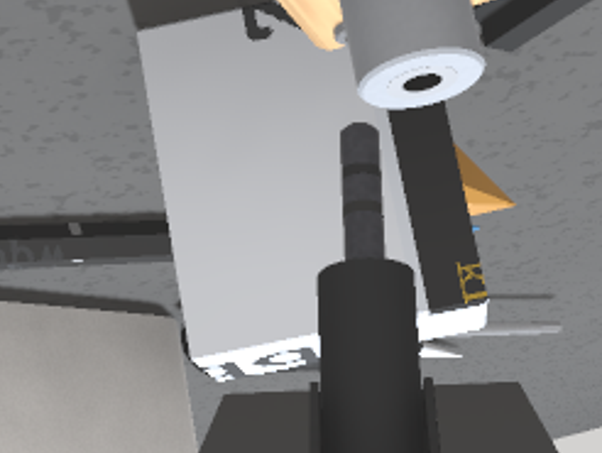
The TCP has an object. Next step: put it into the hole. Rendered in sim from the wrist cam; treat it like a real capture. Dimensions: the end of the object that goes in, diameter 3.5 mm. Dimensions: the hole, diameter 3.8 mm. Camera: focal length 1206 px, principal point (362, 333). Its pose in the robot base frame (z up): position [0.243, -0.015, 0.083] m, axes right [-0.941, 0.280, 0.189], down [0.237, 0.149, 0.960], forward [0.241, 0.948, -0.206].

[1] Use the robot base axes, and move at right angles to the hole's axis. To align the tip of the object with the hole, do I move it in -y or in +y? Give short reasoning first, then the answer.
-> Move right ≈ 6.5 mm, along [-0.98, 0.18, 0.00]
Move away from the camera ≈ 5.6 mm, along [0.18, 0.98, 0.00]
y: 6.5 × 0.18 + 5.6 × 0.98 = 6.7 mm
=> +y
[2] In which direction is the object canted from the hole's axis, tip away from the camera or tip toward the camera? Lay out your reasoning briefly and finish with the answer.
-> If it were straight, the object would be seen about 69° from end-on
It's seen about 62° from end-on
Its tail end leans 69 - 62 = 7° toward the camera, so its tip points away from the camera
=> away
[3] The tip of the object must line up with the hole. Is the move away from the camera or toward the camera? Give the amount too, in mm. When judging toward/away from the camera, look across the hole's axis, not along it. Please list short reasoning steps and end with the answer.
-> Tip at (359, 128), hole at (422, 82)
Gap along the axis ≈ 5.3 mm
Pushed straight in, it lands at (347, 73)
Its miss has a component of 24.6 px toward the camera
Scale that way ≈ 4.43 px/mm
Offset = 24.6 / 4.43 = 5.6 mm
=> 5.6 mm away
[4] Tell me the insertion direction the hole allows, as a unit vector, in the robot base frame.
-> [0.00, 0.00, -1.00]
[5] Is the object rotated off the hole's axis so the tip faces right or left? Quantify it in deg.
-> 8 degrees right
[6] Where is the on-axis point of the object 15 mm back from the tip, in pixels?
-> (366, 287)
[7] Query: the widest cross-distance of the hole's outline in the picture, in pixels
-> 41
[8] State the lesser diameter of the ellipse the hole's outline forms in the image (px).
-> 16
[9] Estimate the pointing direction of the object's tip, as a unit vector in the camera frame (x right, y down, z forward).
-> [-0.04, -0.95, 0.32]
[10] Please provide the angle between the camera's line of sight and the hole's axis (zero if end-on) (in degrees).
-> 67
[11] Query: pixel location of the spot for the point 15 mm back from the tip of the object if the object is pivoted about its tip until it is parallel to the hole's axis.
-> (392, 290)
